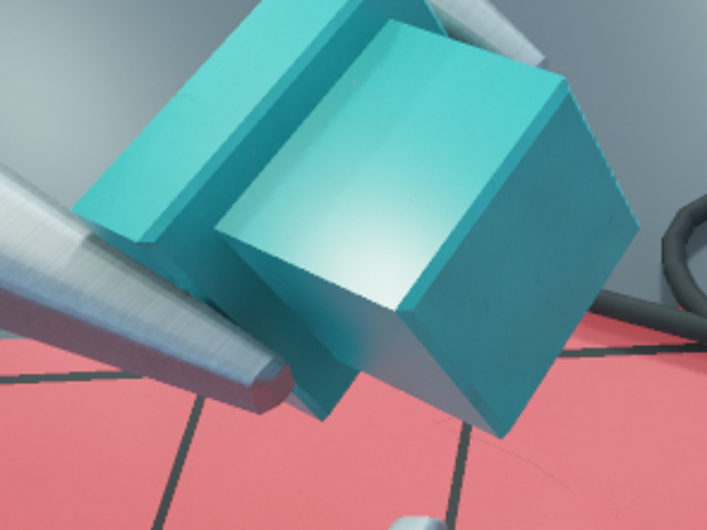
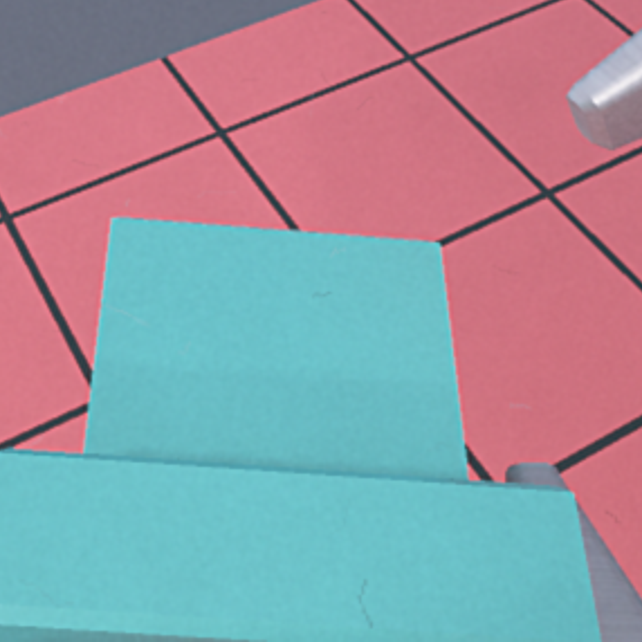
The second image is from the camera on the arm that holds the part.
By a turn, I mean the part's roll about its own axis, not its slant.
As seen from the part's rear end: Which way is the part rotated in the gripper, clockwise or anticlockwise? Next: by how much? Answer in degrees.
8° clockwise

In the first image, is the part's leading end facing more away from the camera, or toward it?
Toward

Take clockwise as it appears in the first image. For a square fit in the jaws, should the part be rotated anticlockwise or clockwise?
Clockwise
